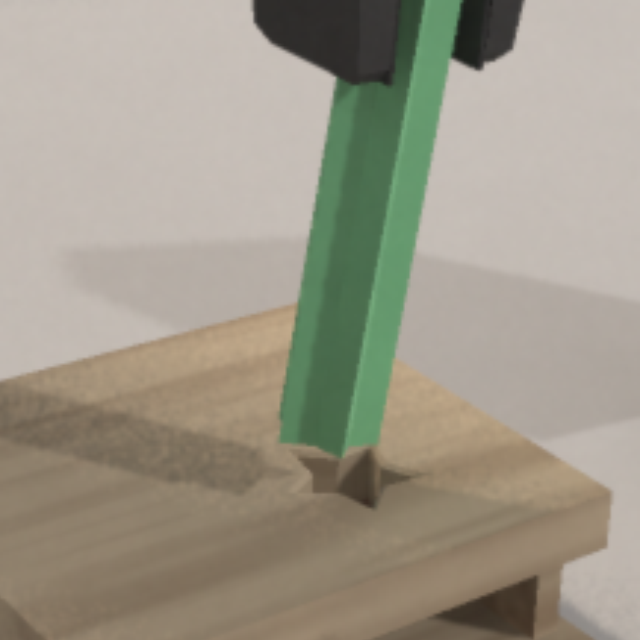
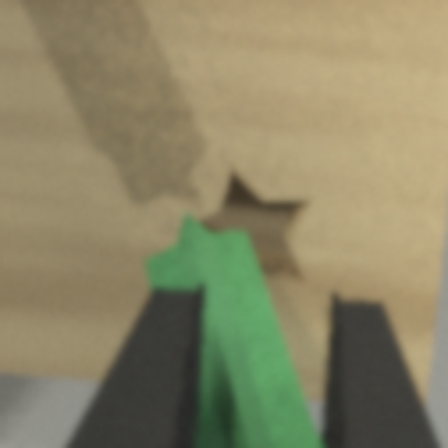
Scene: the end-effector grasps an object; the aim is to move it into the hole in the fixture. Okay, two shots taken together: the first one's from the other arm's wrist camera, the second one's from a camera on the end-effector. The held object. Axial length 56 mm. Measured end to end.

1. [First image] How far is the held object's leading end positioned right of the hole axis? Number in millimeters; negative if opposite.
-2.6
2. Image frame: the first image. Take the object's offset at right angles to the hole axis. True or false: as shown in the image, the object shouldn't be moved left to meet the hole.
True
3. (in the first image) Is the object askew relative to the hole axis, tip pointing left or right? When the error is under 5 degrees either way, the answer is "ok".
left
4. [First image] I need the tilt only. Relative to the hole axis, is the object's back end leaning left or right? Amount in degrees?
right, 7.4 degrees
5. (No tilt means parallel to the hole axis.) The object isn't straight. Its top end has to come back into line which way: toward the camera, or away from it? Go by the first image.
toward
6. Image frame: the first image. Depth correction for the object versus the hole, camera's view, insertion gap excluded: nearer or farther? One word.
farther
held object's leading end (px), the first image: (323, 436)
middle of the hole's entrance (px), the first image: (350, 472)
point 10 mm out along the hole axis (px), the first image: (354, 375)
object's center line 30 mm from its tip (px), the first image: (380, 112)
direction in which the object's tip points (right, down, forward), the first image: [-0.18, 0.93, 0.31]
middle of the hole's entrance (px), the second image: (247, 235)
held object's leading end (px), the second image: (199, 260)
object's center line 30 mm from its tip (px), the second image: (235, 391)
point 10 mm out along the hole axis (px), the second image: (240, 272)
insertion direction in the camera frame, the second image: [0.01, -0.33, 0.94]
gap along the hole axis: 5.3 mm
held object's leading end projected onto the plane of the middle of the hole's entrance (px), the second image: (204, 241)
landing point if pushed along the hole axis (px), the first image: (321, 488)
